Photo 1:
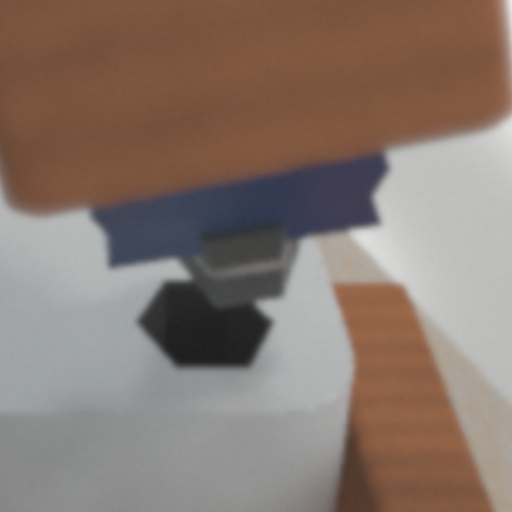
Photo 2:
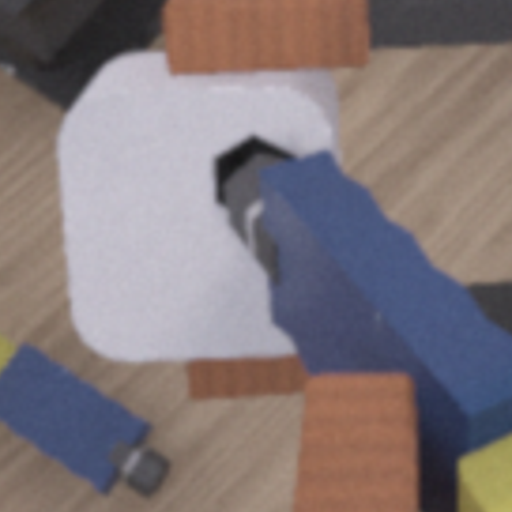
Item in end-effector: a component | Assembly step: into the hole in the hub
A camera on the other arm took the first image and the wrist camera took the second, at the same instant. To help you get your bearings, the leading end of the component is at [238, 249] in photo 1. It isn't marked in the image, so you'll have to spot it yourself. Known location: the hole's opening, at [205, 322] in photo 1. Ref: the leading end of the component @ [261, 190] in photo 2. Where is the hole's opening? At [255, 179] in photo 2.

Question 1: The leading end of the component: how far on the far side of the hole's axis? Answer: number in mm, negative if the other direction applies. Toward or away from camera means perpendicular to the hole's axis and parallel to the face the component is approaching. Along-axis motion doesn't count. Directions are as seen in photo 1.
-1.1

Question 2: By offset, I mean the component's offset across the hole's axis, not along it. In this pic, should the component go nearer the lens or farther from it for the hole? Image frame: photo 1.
Farther

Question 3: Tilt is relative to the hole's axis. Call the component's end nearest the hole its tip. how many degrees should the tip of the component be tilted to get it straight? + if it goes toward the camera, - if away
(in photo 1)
+30°

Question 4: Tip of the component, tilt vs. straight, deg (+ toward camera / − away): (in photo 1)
-30°

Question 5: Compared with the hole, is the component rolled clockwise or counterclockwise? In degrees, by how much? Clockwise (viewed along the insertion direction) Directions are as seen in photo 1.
counterclockwise, 3 degrees

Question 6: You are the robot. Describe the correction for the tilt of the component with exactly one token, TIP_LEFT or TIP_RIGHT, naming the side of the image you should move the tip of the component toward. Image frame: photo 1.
TIP_LEFT

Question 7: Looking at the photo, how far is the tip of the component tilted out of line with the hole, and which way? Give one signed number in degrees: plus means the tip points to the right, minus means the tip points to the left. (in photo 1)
4°

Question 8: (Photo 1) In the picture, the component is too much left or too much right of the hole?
Too much right

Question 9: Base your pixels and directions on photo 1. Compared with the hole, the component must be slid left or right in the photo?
Left
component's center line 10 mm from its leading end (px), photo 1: [232, 193]
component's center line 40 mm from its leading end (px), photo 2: [453, 419]
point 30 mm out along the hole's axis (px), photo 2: [223, 303]
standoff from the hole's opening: 8.3 mm
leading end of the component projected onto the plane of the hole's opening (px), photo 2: [267, 162]
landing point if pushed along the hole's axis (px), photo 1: [232, 336]

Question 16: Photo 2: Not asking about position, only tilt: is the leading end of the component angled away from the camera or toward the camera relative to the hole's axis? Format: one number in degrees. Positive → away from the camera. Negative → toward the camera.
-2

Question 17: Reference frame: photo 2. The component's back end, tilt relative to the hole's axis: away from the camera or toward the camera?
away

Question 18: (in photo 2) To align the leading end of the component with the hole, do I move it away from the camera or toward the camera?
away

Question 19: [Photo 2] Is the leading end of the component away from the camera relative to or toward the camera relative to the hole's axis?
toward
